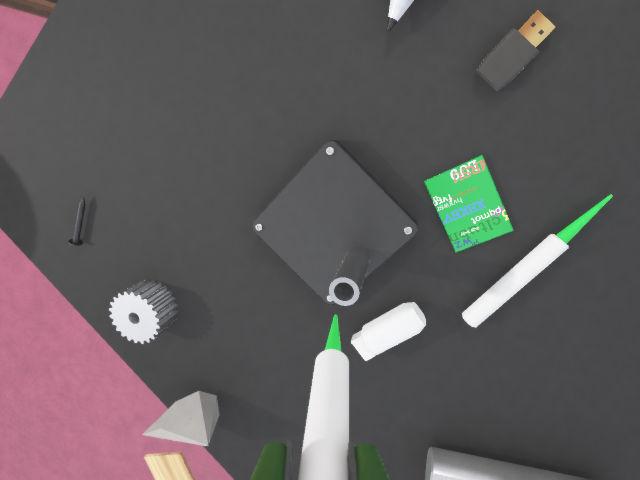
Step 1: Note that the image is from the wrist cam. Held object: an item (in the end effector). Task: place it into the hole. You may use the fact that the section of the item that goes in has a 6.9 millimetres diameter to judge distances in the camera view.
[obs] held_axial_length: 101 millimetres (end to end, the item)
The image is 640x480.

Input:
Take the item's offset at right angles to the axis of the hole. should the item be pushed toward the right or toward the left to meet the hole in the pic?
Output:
toward the left

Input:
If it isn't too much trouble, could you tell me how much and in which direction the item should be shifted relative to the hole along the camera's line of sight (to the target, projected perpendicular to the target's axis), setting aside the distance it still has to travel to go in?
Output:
1.9 mm away from the camera

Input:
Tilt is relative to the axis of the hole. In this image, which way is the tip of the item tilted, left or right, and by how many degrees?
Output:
Left, 8.4 degrees
